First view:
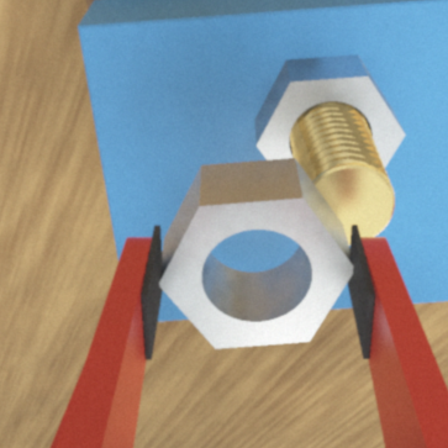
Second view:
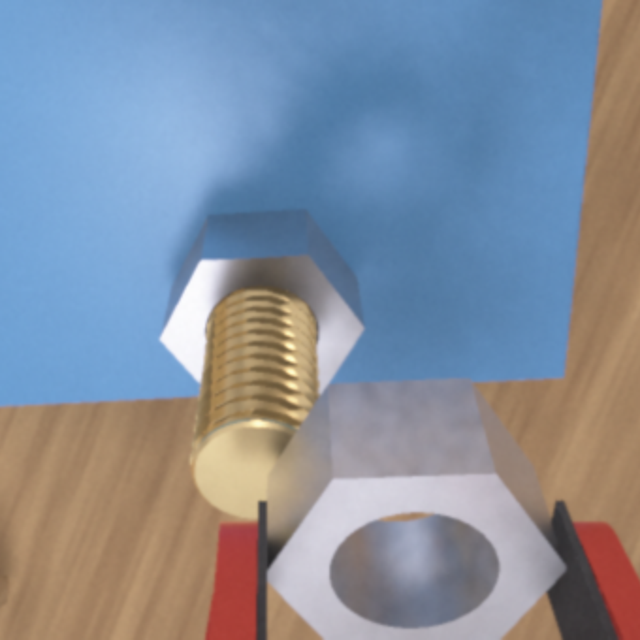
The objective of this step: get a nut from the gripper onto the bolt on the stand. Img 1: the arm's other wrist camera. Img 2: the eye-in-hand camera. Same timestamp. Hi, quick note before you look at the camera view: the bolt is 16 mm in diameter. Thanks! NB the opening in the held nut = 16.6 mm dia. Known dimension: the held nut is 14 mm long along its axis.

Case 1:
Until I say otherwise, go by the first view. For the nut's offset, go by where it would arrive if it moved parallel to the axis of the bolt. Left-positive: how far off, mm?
16 mm
